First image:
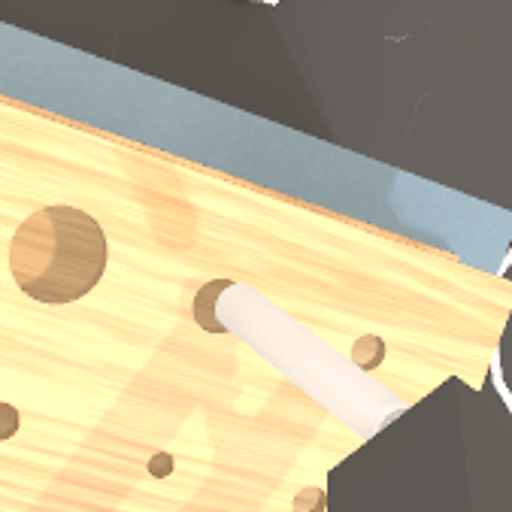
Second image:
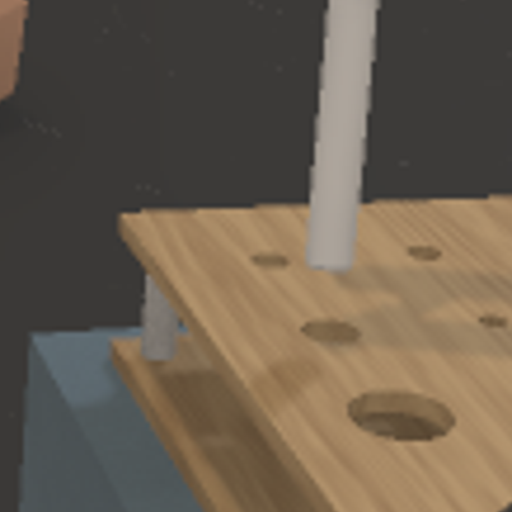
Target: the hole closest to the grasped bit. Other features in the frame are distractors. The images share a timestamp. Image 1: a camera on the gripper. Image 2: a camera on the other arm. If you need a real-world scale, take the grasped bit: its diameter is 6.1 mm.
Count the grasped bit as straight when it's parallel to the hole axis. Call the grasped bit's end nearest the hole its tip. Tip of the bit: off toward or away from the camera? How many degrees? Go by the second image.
Toward, 15°
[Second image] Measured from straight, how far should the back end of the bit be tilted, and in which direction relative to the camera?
15°, toward the camera
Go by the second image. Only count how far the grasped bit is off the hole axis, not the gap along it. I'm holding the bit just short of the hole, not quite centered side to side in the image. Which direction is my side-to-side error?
Leftward.
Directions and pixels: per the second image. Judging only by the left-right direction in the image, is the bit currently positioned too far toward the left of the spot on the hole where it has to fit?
Yes
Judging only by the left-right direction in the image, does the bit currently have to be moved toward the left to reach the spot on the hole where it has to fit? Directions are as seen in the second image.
No
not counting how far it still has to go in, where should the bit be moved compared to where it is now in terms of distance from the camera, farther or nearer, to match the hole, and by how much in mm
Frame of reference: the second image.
farther, 2.9 mm
